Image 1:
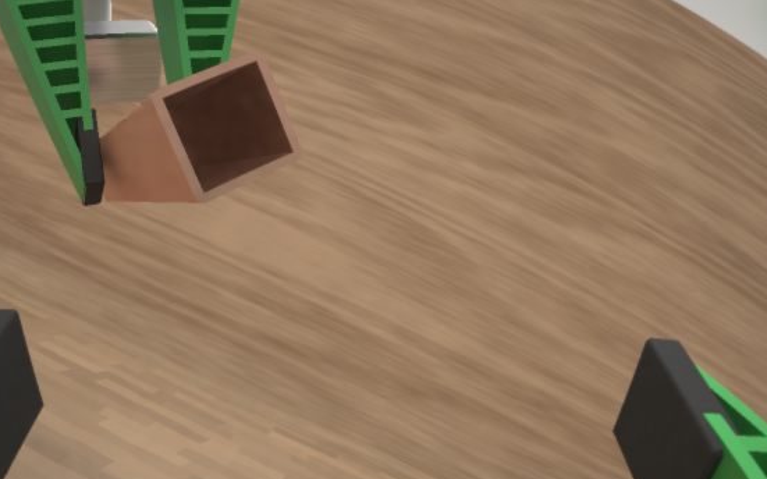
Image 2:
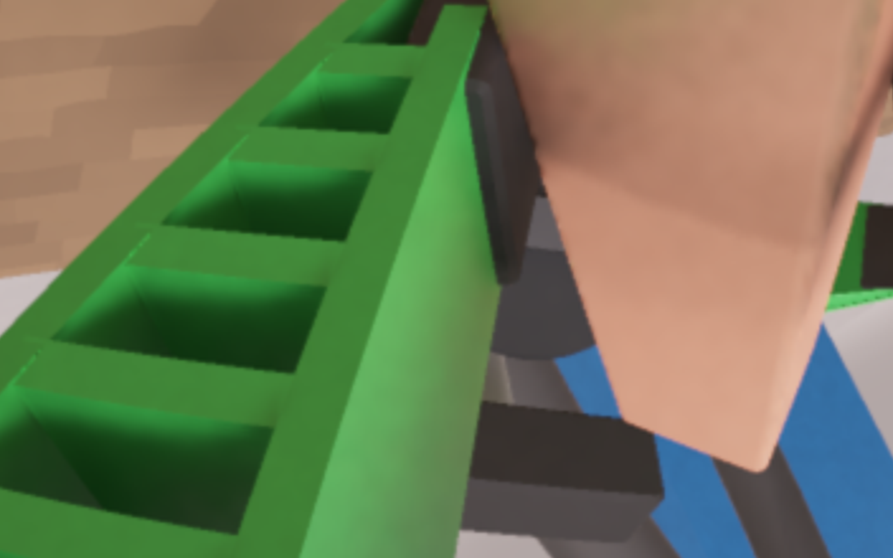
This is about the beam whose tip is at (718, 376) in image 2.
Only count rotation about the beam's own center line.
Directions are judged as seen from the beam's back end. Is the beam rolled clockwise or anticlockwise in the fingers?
Clockwise

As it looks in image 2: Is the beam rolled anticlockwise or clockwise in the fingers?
Clockwise
